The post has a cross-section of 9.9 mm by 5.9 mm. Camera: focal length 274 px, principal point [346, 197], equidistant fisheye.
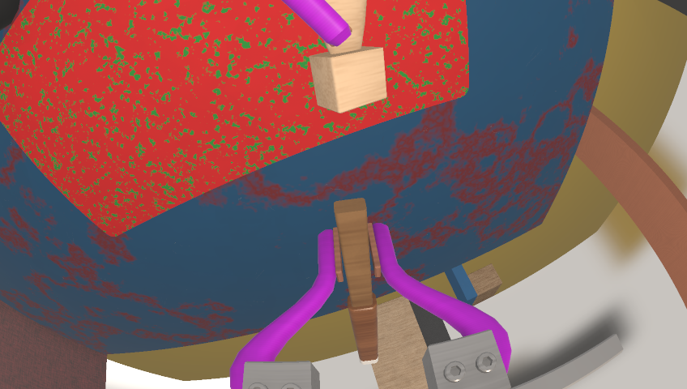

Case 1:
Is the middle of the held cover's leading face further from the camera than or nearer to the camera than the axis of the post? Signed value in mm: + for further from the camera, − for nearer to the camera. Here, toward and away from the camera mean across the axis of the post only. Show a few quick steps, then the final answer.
Leading end at [352, 101], post at [349, 205]
Gap along the axis ≈ 32.5 mm
Pushed straight on, it lands at [361, 201]
Its miss has a component of 2.9 px further from the camera
Scale that way ≈ 2.1 px/mm
Offset = 2.9 / 2.1 = 1.4 mm
Answer: 1.4
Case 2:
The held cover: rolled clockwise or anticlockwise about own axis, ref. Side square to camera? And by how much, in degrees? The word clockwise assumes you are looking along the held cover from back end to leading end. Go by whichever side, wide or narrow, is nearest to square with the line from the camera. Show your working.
Across its leading end, its midline runs from [327, 109] to [374, 94]
Square to the camera, that would run from [323, 105] to [381, 98]
So it's rolled about 34° anticlockwise
Answer: 34° anticlockwise
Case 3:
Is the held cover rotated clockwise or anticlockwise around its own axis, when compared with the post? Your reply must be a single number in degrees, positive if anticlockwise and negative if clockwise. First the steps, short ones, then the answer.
Across its leading end, its midline runs from [327, 109] to [374, 94]
Matched to the post, that would run from [323, 105] to [381, 97]
So it's rolled about 31° anticlockwise
Answer: 31
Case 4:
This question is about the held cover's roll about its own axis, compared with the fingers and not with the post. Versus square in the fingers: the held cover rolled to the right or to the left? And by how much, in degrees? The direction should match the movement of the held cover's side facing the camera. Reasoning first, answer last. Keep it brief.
Across its leading end, its midline runs from [327, 109] to [374, 94]
Square in the fingers, that would run from [323, 105] to [381, 97]
So it's rolled about 31° to the right
Answer: 31° right
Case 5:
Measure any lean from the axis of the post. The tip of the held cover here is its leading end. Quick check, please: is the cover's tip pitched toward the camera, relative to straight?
Yes
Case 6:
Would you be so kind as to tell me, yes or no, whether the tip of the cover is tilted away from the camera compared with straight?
No
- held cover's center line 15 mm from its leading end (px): [344, 42]
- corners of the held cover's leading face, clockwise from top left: [316, 105], [362, 91], [388, 98], [339, 114]
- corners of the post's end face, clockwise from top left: [333, 201], [364, 197], [366, 209], [334, 213]
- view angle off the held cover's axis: 73°
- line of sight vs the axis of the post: 49°
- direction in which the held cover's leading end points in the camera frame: [0.12, 0.79, 0.60]
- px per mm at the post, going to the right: 3.2
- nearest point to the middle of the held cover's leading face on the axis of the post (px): [336, 105]
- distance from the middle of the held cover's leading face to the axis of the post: 4.1 mm
